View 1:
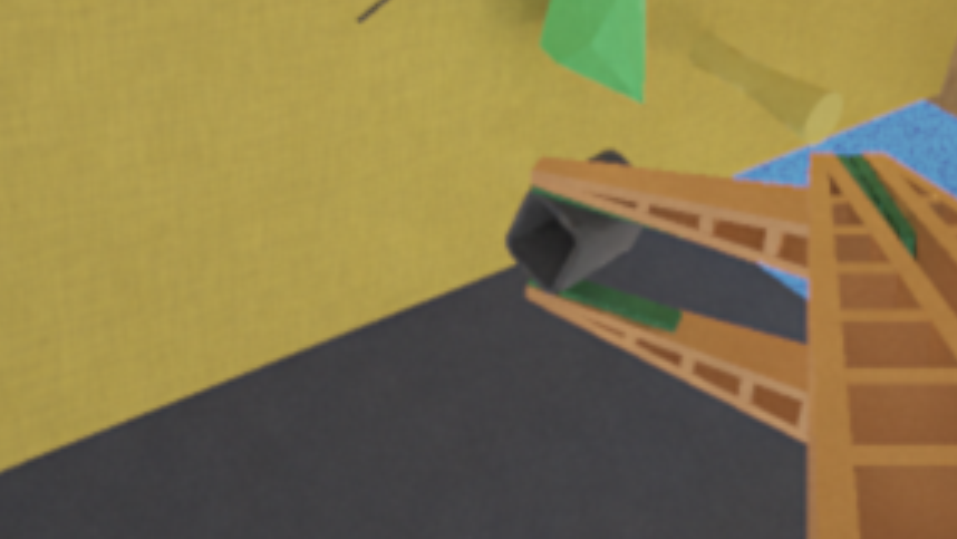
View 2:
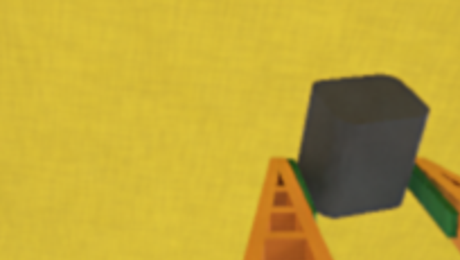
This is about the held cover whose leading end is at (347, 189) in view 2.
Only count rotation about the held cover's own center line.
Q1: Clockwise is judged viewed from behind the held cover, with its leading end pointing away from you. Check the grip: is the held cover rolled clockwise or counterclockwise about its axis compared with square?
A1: Counterclockwise
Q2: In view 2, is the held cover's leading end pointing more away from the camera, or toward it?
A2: Away
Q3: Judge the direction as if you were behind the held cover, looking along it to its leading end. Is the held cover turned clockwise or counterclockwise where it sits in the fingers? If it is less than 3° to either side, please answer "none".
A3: Counterclockwise
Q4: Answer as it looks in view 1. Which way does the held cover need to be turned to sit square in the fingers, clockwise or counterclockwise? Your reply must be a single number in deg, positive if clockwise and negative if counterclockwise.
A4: -19
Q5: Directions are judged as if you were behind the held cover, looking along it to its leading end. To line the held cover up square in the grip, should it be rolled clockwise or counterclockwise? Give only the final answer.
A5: Clockwise
